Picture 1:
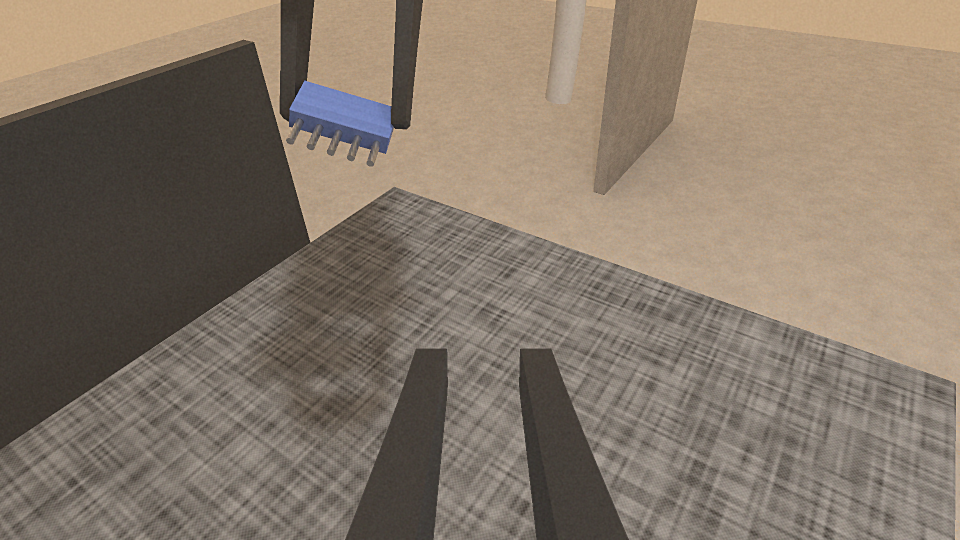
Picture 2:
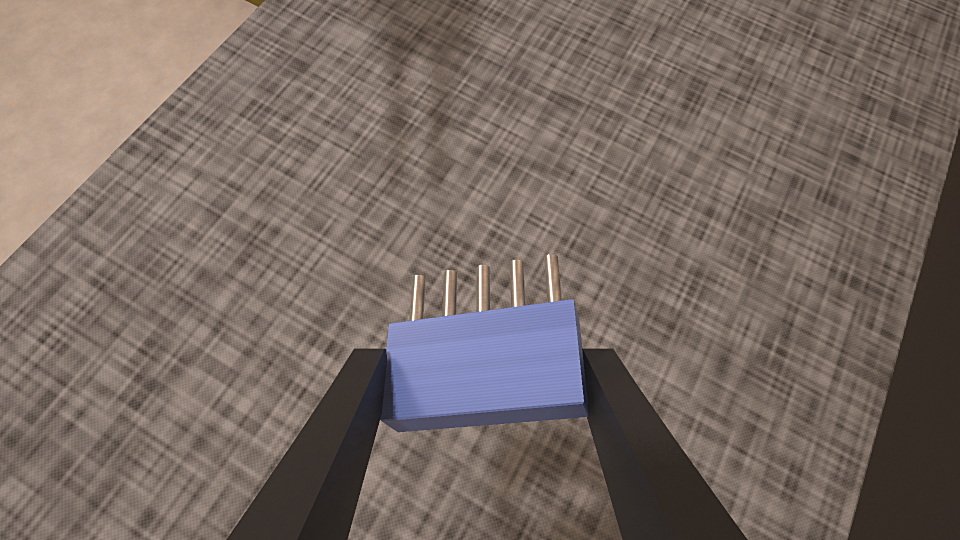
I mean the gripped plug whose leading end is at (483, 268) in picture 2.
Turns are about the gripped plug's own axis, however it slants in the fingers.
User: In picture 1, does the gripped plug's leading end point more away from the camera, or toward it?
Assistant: toward
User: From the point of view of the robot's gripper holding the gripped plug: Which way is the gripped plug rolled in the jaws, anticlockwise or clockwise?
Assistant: anticlockwise
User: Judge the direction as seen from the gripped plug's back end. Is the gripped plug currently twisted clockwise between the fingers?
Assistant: no
